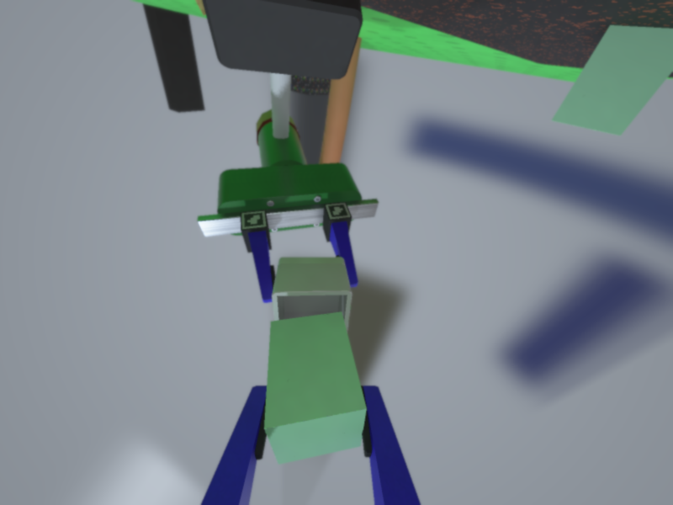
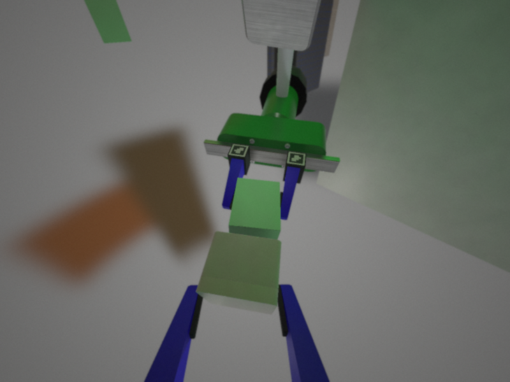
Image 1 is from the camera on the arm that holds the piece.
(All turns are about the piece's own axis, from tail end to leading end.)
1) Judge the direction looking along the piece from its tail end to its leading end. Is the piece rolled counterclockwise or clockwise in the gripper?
counterclockwise

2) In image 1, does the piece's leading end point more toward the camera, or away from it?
away

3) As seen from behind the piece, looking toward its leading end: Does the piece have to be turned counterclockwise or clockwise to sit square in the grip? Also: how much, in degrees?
clockwise, 4°
